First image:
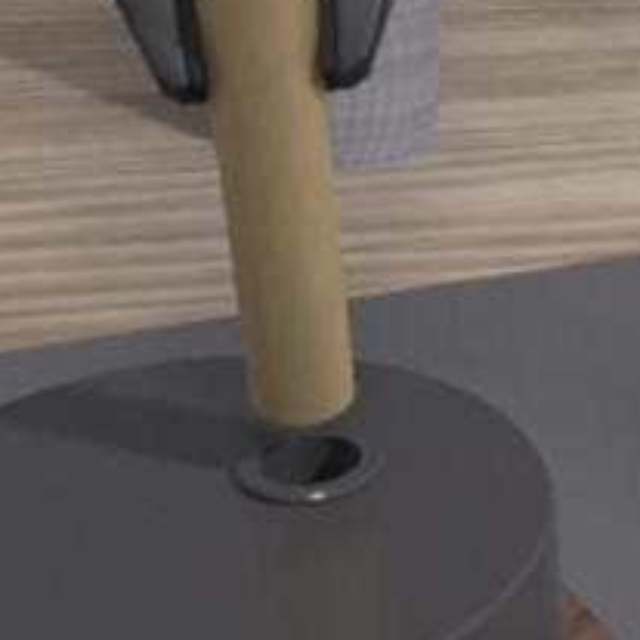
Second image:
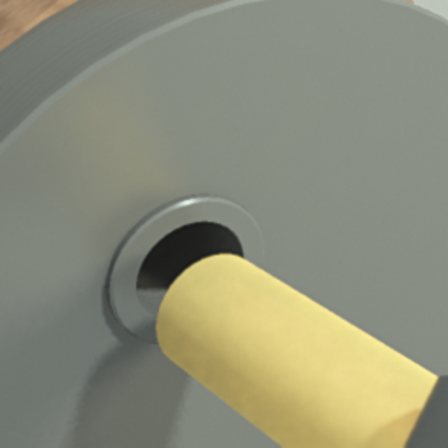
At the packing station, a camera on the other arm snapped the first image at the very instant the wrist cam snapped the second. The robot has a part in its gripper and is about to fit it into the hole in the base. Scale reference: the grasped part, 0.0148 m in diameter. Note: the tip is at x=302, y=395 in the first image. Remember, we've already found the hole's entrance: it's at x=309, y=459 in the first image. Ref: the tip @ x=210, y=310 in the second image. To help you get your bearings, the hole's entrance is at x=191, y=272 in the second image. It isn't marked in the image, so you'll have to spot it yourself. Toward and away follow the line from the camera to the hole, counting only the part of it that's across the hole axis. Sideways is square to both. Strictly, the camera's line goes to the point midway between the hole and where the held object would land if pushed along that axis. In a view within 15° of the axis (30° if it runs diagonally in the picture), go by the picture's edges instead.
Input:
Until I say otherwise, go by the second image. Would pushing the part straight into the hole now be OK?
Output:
Not yet. Swing the part's back end 8° to the left, pivoting on its tip. Move the part 1.4 mm to the right. Then slide it straight in.
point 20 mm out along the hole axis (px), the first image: x=293, y=332
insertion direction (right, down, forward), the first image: [0.08, 0.82, 0.57]
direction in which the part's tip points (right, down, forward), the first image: [0.06, 0.74, 0.67]
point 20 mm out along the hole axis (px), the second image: x=254, y=341
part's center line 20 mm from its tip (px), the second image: x=298, y=371
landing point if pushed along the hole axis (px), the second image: x=181, y=277
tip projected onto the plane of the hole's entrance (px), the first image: x=310, y=455
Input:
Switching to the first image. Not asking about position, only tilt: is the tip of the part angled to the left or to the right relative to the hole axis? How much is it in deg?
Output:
left, 1°
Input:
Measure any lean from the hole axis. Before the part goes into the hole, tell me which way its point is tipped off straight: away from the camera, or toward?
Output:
Away
